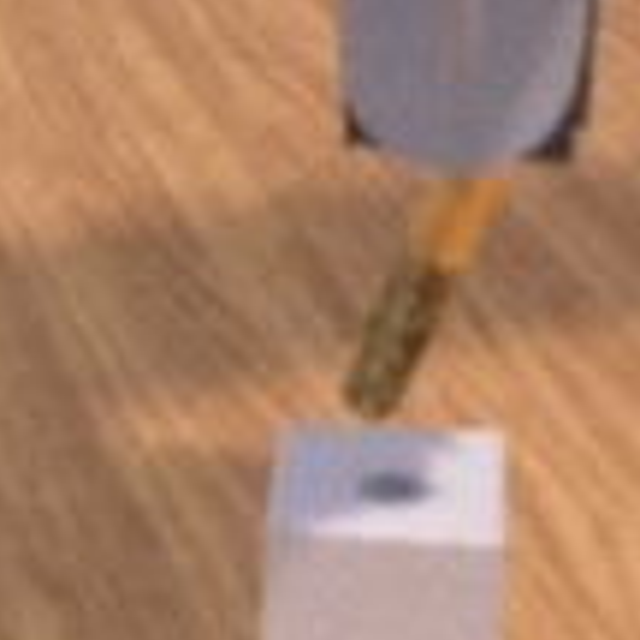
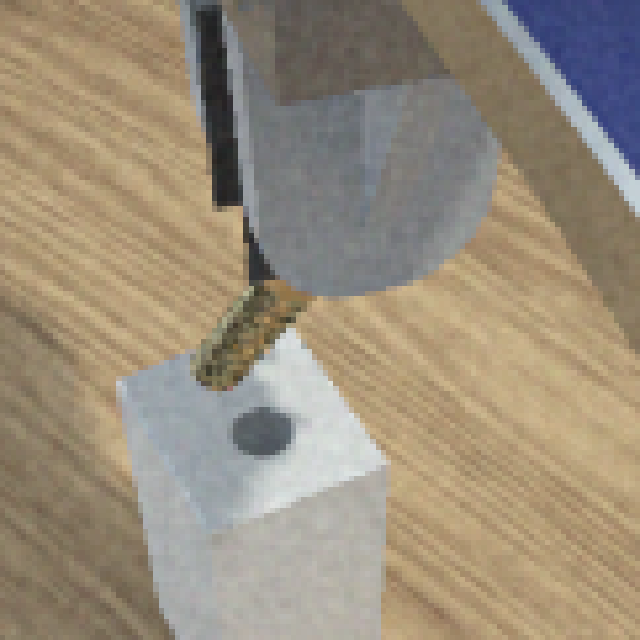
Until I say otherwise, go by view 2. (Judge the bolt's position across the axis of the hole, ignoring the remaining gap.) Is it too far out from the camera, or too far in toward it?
Too far out from the camera, 4.0 mm.

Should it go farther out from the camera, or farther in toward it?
Farther in toward the camera, 4.0 mm.

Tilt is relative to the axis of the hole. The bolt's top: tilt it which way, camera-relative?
Away from the camera.

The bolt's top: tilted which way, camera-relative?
Toward the camera.

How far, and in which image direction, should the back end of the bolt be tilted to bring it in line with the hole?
24° to the left

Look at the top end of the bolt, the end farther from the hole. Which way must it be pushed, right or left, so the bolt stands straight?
Left

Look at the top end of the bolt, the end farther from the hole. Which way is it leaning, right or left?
Right

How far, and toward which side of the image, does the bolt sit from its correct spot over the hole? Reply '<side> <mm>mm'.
left 4.4mm

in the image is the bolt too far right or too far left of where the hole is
too far left

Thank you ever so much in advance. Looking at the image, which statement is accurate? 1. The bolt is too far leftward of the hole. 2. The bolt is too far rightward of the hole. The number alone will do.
1
